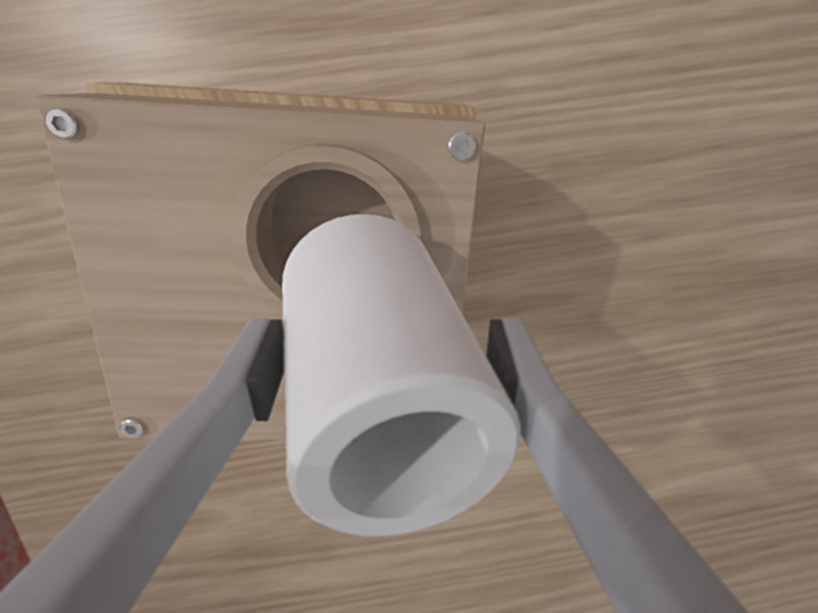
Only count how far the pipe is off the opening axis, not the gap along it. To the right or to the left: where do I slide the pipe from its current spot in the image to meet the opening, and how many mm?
To the left, 9.6 mm
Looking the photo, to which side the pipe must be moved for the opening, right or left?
Left
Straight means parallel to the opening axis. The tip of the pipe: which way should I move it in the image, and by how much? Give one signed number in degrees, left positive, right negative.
-11.7°
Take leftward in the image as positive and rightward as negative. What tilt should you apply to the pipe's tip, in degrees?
-11.7°
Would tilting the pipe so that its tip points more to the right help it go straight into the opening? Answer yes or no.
yes
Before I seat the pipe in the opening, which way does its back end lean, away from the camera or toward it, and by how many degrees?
Away from the camera, by 6.7 degrees.
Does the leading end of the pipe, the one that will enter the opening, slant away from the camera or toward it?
toward
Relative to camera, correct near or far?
Near
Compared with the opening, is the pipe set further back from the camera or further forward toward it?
Further back
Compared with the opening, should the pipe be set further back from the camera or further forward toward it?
Further forward
